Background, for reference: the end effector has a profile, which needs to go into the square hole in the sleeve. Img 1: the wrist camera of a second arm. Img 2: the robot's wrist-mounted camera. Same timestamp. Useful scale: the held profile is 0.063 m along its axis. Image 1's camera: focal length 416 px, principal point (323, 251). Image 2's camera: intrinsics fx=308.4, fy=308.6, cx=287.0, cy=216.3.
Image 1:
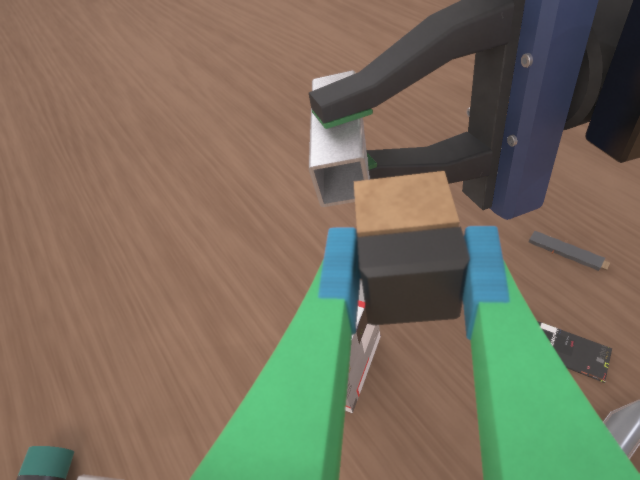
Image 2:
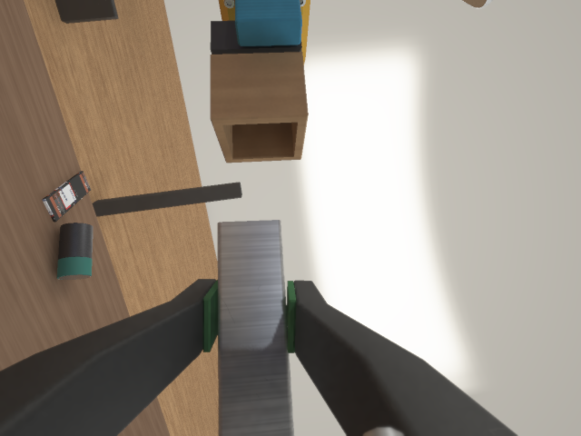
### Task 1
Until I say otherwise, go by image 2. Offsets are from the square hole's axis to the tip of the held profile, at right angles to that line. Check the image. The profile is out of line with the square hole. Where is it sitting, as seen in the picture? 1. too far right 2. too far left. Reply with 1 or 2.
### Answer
2

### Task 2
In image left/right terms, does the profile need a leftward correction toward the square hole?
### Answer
No

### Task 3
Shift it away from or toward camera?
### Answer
Toward

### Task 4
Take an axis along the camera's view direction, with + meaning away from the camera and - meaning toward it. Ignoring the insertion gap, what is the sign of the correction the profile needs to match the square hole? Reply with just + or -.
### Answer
-
